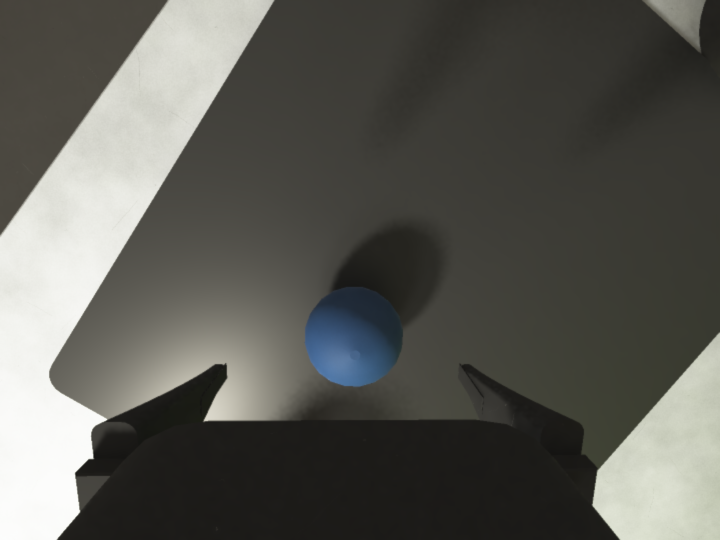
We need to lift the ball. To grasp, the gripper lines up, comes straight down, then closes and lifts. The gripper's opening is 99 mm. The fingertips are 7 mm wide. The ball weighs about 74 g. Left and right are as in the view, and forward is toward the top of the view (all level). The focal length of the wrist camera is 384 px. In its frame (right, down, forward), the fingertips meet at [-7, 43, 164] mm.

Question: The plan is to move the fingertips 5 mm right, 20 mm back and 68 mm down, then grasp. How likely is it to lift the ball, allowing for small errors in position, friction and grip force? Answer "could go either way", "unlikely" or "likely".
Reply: could go either way
